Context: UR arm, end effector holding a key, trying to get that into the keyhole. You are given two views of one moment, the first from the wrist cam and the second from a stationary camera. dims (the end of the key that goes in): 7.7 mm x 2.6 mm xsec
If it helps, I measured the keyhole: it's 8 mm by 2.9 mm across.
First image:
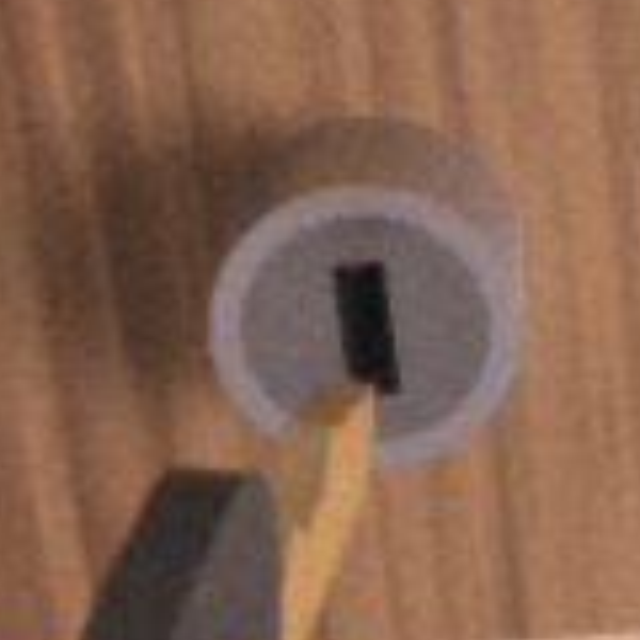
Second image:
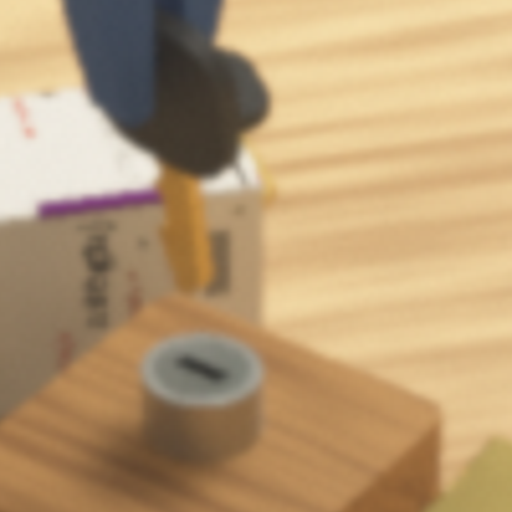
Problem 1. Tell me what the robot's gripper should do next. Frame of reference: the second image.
Swing the key's rear end 4.8° to the right and 7.2° away from the viewer, pivoting on its tip. Roll it 6.7° anticlockwise, as seen from its rear end. Shift the key 1.7 mm to the right and 1.2 mm toward the viewer. Then guide it straight in.
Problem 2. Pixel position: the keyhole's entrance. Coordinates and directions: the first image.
(366, 330)
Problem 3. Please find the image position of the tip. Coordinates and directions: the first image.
(348, 402)
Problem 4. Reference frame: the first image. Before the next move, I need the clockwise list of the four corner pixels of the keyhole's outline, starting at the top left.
(330, 265), (383, 260), (401, 393), (348, 398)
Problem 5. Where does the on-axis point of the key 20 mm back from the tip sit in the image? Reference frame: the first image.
(262, 601)
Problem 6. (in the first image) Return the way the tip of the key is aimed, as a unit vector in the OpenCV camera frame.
[0.17, -0.46, 0.87]
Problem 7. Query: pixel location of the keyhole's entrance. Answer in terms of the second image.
(201, 369)
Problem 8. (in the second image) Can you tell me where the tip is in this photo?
(188, 288)
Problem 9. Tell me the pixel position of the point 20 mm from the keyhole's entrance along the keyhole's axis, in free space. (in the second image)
(200, 251)
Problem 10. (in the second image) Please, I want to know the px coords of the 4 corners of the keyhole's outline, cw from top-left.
(172, 363), (184, 354), (231, 374), (219, 384)
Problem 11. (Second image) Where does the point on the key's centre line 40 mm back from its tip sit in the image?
(160, 66)
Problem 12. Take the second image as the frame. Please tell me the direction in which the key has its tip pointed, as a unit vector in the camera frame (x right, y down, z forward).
[0.16, 0.82, 0.55]
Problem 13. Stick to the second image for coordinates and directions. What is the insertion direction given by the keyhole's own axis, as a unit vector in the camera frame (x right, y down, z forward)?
[0.07, 0.89, 0.45]
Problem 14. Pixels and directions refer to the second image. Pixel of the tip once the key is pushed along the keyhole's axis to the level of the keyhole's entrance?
(189, 364)
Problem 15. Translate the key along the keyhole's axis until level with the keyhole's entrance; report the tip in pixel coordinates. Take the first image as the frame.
(360, 295)
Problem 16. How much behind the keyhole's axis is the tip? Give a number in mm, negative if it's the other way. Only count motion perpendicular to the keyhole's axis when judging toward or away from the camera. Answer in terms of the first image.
-2.0
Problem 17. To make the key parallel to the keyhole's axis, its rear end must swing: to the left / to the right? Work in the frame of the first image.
Right
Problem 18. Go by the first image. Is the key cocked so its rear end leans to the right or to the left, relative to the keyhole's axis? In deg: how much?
Left, 8.3°
